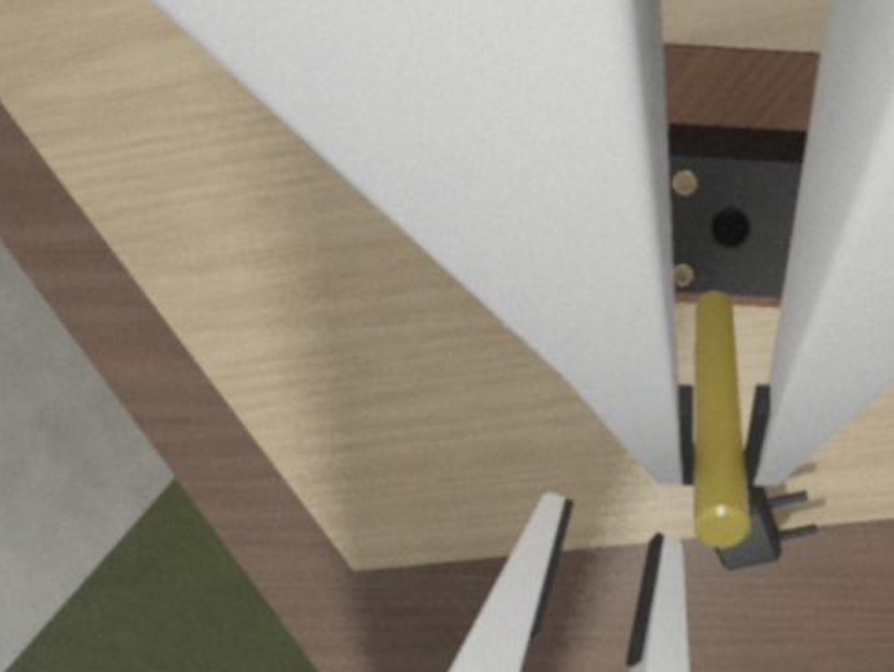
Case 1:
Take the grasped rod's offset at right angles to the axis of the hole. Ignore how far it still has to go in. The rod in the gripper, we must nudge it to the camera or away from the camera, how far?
To the camera, 7.0 mm.
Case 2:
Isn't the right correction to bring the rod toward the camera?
Yes
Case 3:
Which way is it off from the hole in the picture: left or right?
Left
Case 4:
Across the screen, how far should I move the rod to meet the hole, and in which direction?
4.1 mm to the right
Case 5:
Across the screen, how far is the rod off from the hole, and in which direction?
4.1 mm to the left
